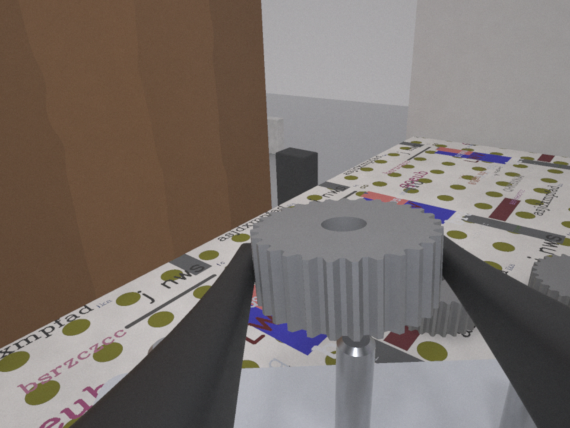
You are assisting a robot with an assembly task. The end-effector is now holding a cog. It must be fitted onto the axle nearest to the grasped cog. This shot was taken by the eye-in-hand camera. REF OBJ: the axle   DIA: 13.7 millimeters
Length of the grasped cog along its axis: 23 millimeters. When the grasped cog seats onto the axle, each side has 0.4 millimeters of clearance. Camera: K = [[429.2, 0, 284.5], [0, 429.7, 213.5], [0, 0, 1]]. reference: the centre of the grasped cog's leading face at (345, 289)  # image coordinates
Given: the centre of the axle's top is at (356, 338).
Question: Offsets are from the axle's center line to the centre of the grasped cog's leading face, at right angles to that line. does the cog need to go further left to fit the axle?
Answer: no
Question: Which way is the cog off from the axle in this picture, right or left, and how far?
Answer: Left, 4.1 mm
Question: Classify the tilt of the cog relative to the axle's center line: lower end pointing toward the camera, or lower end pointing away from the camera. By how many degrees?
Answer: Toward, 6.6°
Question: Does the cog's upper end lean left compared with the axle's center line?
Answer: Yes
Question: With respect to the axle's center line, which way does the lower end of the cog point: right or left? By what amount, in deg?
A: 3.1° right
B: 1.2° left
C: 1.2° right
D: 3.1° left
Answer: A
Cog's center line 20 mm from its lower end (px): (344, 232)
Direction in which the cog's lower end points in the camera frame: [0.07, 0.95, 0.30]
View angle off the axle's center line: 49.7°
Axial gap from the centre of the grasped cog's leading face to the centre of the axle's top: 2.04 cm
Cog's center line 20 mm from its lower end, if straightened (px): (347, 235)
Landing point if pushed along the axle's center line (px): (344, 337)
